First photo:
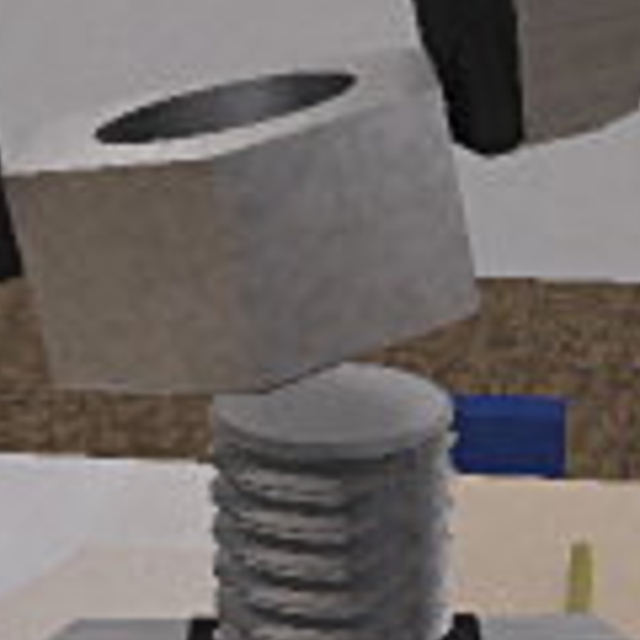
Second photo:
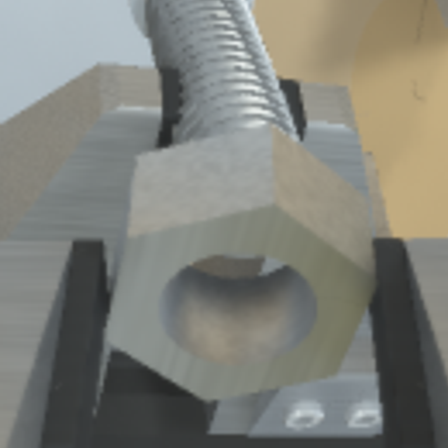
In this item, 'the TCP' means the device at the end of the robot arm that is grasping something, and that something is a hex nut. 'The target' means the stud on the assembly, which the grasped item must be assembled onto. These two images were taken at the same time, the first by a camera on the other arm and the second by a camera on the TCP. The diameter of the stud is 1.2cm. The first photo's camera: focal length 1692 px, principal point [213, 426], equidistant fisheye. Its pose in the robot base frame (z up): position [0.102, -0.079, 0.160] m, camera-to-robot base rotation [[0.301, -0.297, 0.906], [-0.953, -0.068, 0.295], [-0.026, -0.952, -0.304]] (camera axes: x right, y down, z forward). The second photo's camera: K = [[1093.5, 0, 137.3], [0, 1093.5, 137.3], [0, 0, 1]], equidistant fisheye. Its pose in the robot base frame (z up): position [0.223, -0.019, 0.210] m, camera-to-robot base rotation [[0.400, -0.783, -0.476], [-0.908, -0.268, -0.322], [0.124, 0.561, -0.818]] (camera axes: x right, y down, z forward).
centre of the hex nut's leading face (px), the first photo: [270, 314]
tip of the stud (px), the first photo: [330, 400]
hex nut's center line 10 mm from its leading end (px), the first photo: [225, 110]
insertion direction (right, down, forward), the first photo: [0.04, 0.93, 0.36]
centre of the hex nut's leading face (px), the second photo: [237, 225]
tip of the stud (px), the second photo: [255, 213]
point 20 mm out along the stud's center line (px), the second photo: [305, 388]
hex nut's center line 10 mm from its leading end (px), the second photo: [237, 310]
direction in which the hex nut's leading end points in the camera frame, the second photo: [0.07, -0.59, 0.80]
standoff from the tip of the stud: 4 mm
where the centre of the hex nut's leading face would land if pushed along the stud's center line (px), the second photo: [230, 196]
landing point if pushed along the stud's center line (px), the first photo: [272, 389]

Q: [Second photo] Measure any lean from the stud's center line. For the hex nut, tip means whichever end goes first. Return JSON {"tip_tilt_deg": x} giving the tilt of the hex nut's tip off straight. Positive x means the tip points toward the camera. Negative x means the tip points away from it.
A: {"tip_tilt_deg": -3.8}

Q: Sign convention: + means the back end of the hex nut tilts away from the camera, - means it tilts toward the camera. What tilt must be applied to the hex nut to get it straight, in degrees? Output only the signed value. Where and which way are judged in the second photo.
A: +3.8

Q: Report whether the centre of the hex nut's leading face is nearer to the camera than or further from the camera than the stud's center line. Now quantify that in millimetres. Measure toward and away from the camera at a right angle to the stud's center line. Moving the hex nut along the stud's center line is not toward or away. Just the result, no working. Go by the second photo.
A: nearer, 3 mm

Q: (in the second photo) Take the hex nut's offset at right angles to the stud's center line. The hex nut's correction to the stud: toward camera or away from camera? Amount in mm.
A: Away from camera, 3 mm.

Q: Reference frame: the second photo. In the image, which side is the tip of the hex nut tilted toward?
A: Right
